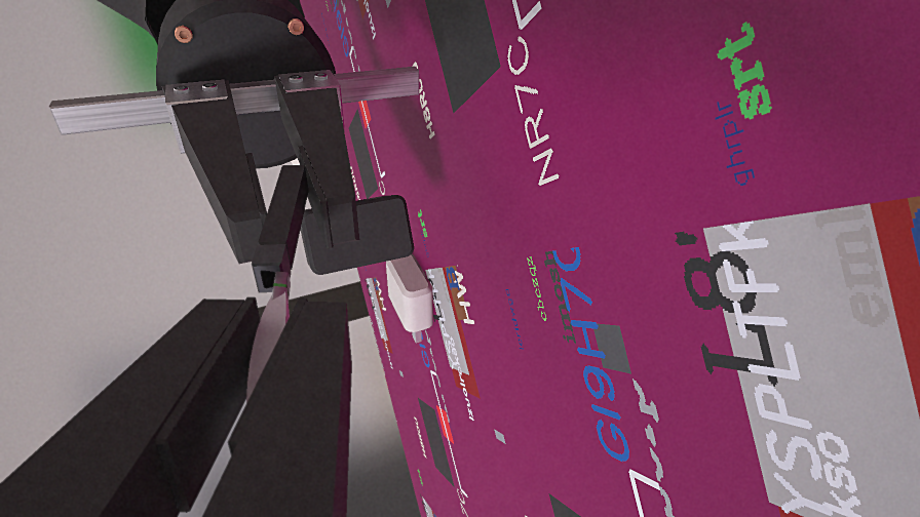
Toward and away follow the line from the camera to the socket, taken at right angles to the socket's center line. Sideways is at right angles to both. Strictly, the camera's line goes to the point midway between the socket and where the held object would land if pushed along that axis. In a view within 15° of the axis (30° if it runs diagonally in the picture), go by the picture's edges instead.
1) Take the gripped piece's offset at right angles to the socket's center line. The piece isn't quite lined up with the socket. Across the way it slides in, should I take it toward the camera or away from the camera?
away
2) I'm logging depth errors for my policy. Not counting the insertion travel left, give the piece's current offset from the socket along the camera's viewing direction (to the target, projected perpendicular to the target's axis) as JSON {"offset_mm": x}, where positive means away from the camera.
{"offset_mm": -1.0}
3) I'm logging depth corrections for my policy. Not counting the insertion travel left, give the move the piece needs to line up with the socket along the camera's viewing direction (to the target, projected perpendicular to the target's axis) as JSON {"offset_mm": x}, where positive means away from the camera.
{"offset_mm": 1.0}
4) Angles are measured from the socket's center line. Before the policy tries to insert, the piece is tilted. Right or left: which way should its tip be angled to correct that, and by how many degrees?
Right, 3 degrees
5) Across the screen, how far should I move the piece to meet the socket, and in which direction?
2.5 mm to the left
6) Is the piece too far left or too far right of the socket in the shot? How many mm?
Right, 2.5 mm
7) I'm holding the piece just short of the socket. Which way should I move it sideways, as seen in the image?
Left.
